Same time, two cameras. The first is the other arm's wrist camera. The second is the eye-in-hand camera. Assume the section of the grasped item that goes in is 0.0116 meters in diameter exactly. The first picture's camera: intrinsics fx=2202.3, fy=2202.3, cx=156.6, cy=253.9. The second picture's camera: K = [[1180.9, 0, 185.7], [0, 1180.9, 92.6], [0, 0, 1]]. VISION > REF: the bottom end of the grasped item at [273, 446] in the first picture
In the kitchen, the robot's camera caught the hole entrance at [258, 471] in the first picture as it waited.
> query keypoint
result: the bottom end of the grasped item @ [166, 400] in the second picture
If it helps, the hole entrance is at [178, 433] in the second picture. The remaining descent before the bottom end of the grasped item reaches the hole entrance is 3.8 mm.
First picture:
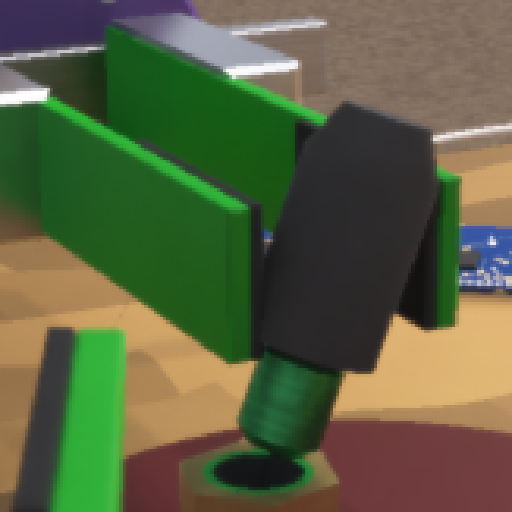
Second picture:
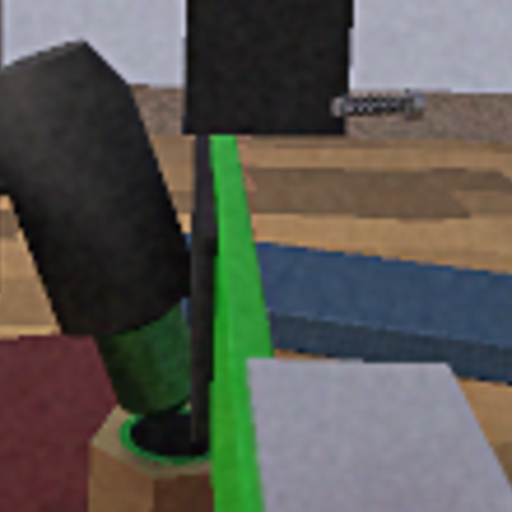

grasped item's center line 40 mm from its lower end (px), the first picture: [373, 160]
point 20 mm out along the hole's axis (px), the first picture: [257, 328]
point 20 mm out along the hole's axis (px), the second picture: [182, 282]
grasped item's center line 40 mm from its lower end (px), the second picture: [56, 105]
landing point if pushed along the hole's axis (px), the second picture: [166, 428]
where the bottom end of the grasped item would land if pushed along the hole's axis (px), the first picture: [273, 473]

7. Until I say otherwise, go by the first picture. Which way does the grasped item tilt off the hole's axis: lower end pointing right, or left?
left

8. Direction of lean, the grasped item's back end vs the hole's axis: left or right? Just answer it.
right

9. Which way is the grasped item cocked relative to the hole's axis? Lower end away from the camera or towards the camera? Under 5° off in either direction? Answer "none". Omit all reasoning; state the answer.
towards

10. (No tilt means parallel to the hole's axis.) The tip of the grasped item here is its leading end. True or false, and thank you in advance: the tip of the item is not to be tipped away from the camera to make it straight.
False

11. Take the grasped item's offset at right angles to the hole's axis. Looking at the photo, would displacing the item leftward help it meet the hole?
Yes

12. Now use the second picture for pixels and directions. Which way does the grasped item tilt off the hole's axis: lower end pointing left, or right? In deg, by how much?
right, 20.8°

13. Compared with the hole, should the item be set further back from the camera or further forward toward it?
Further forward

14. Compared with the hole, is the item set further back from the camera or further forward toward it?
Further back
